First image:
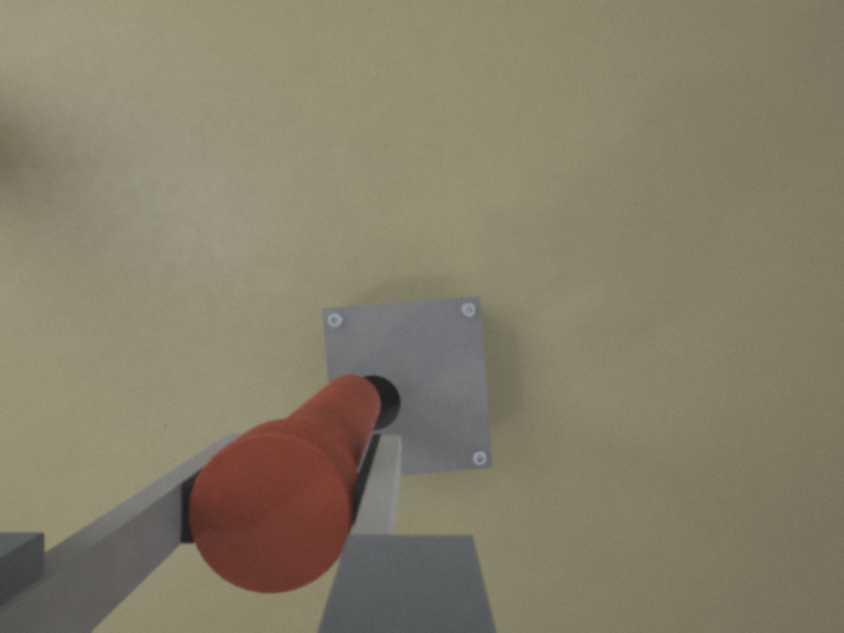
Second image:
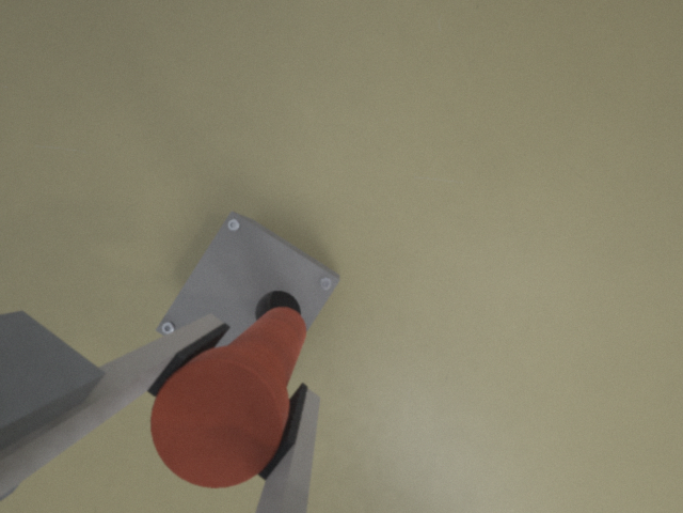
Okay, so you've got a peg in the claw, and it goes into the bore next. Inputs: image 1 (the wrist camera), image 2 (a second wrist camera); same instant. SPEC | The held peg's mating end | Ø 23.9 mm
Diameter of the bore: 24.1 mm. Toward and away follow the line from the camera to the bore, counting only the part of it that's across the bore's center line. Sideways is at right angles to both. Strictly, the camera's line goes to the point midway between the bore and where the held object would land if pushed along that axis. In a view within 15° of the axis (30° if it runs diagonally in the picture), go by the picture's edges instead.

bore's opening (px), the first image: [372, 403]
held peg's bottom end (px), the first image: [350, 404]
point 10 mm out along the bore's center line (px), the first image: [368, 410]
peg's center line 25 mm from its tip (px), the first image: [332, 429]
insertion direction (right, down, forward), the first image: [-0.01, -0.02, 1.00]
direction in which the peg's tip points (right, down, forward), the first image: [-0.01, -0.02, 1.00]
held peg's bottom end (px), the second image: [282, 331]
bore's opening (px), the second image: [278, 313]
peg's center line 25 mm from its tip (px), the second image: [267, 352]
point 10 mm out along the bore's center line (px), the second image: [273, 318]
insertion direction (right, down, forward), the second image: [-0.01, -0.02, 1.00]
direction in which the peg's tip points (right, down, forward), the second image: [-0.01, -0.02, 1.00]
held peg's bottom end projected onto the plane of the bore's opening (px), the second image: [286, 325]
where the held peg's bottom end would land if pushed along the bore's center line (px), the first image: [355, 397]
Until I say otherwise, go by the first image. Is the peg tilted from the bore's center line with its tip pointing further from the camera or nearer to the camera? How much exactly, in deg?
0°
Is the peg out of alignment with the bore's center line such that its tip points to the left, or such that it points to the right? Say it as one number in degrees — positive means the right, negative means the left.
0
